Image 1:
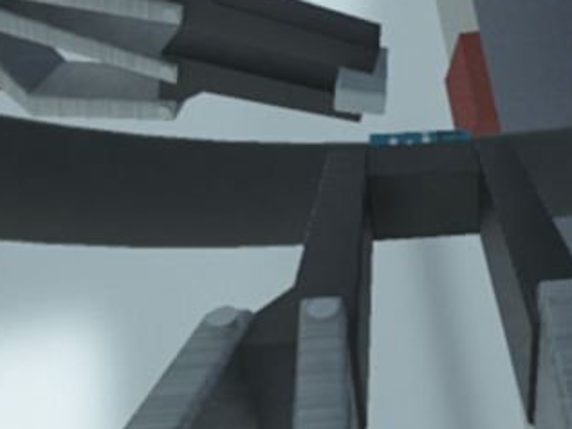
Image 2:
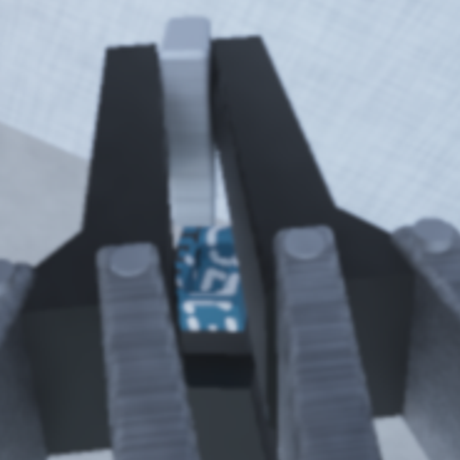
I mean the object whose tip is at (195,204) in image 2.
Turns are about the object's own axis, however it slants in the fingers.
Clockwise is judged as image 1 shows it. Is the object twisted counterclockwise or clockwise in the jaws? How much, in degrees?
Counterclockwise, 8°
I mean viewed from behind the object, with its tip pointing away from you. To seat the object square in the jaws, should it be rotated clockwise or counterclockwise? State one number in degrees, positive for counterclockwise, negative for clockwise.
8
